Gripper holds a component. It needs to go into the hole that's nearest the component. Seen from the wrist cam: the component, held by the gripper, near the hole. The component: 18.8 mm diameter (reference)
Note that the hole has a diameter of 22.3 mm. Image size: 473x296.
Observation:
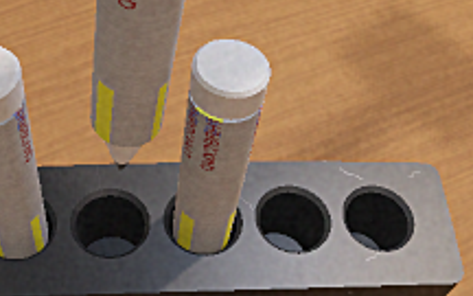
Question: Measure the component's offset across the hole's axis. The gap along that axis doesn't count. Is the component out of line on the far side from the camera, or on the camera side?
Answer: On the far side from the camera, 2.3 mm.
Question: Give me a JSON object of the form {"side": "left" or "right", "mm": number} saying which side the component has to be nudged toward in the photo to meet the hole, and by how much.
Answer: {"side": "left", "mm": 3.4}
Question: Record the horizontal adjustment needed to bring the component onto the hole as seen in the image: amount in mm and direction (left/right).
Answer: 3.4 mm left
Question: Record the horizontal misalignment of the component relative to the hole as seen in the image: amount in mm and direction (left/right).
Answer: 3.4 mm right
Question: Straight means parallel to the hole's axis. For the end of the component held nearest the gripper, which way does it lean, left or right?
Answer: right
